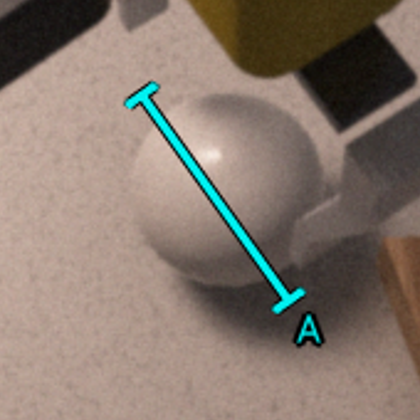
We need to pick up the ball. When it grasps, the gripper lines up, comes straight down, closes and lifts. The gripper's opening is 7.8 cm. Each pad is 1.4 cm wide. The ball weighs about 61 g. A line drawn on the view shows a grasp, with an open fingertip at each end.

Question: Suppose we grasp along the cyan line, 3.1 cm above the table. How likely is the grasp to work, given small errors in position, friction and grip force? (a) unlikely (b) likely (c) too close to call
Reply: b
